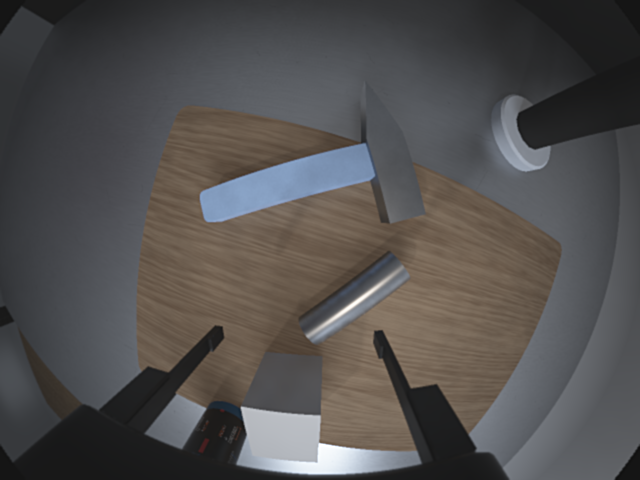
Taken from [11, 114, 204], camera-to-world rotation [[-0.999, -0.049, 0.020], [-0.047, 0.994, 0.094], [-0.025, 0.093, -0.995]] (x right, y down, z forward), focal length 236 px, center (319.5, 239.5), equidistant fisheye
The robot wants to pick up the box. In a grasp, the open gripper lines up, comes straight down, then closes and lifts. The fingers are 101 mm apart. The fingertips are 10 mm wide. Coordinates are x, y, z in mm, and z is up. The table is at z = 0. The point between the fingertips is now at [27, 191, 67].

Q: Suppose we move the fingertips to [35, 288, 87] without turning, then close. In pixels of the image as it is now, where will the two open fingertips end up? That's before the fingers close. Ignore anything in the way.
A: [223, 436] and [347, 447]

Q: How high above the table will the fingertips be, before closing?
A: 87 mm

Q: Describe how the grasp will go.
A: The fingers miss it, and close on air.
